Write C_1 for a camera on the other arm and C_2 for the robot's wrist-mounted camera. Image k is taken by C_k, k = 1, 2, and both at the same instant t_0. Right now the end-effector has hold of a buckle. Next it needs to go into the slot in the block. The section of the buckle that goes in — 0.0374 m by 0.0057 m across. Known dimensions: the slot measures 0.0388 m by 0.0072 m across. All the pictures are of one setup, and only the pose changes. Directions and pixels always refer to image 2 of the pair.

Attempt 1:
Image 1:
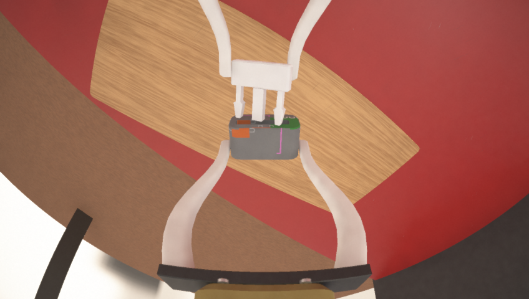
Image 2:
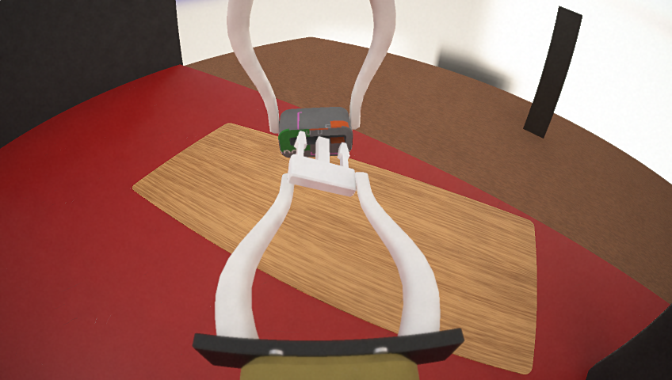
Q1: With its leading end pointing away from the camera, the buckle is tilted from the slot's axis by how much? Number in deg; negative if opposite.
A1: -2
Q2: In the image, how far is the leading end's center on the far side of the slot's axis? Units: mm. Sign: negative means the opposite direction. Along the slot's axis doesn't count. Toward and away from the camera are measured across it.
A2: -2
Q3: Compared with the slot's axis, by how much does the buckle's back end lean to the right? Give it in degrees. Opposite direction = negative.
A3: -3

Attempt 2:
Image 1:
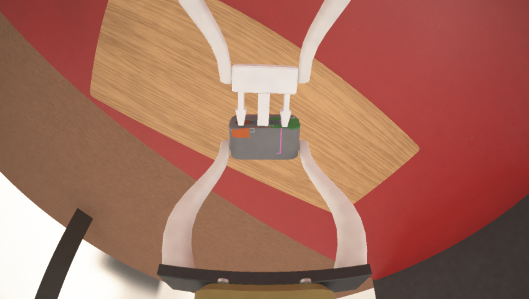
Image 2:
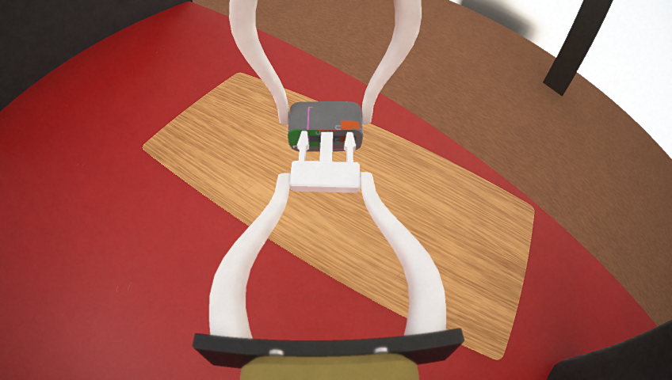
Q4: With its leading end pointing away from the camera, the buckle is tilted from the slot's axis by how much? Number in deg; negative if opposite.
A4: 1
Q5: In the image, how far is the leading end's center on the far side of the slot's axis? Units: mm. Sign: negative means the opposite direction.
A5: -7
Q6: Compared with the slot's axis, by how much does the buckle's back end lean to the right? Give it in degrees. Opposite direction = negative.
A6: -2

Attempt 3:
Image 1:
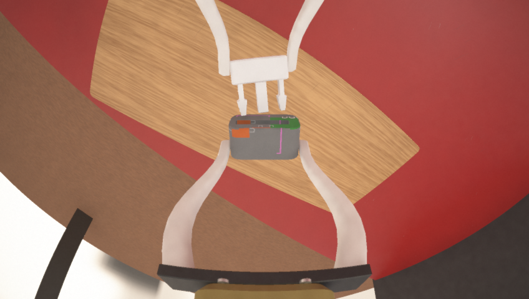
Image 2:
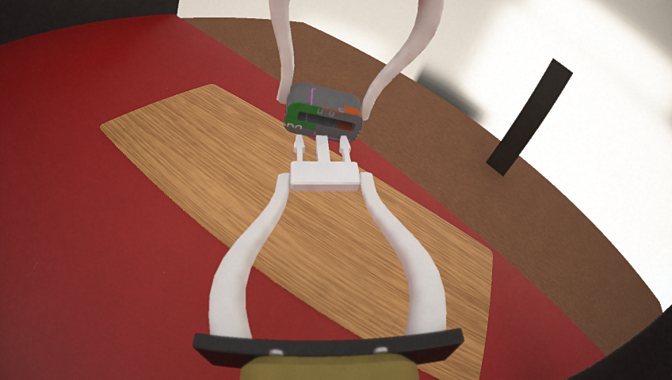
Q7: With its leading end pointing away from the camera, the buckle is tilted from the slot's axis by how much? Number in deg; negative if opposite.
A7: -4
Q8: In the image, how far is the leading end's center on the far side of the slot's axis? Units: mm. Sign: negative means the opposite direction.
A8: 11
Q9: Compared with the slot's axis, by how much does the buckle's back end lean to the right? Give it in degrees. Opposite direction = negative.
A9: 4

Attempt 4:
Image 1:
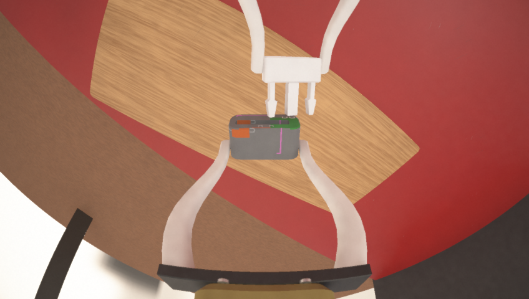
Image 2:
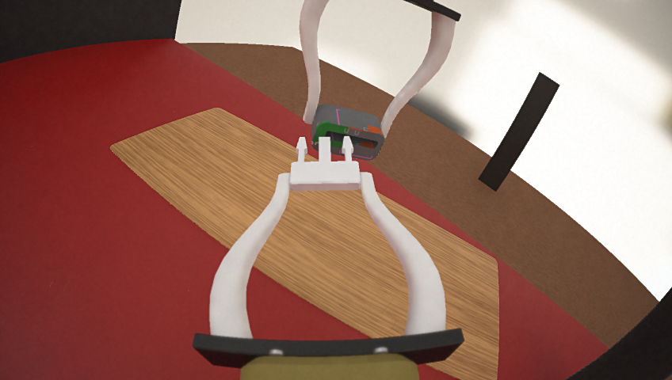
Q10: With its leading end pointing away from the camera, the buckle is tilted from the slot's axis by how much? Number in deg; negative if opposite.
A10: -6
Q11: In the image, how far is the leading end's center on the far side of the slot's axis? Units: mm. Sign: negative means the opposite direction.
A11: -8
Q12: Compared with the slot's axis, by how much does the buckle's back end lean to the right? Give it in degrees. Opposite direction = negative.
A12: -3
